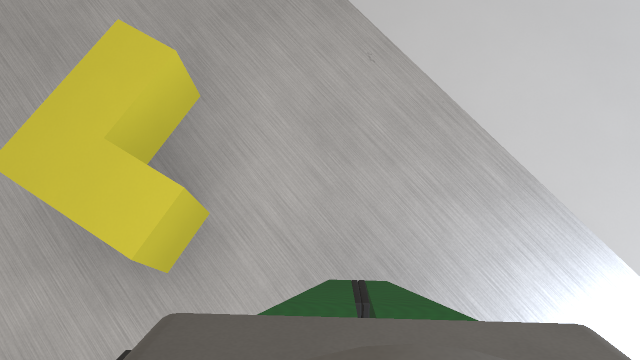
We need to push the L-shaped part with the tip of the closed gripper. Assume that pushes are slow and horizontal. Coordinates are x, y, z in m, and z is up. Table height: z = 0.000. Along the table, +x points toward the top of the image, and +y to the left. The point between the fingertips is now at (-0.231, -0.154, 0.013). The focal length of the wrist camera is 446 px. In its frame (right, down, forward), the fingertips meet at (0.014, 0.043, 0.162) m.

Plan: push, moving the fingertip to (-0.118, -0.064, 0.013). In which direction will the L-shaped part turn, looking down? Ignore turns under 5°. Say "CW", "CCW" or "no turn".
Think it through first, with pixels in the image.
The push goes from (357, 298) to (149, 38).
In the image, it goes mostly up.
The center of mass is at (117, 152). Projected to the push's height, it's at (122, 156).
The push's line passes right of the center of mass.
Pushing up, right of the center of mass, turns it counterclockwise.
Answer: CCW
